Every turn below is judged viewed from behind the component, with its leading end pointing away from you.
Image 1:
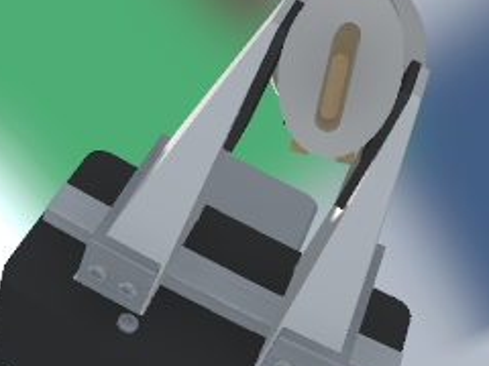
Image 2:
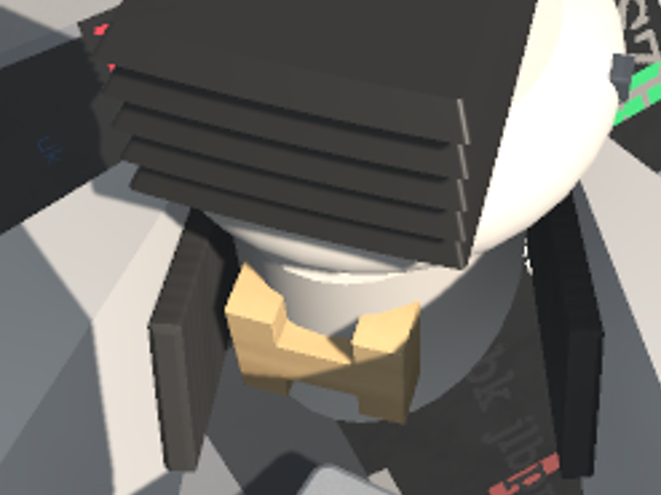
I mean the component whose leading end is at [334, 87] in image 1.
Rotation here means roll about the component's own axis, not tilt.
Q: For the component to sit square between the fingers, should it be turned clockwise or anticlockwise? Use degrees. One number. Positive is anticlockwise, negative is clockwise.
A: 14
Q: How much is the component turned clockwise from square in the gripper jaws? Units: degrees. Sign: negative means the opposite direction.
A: 14
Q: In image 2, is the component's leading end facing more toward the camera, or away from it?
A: away
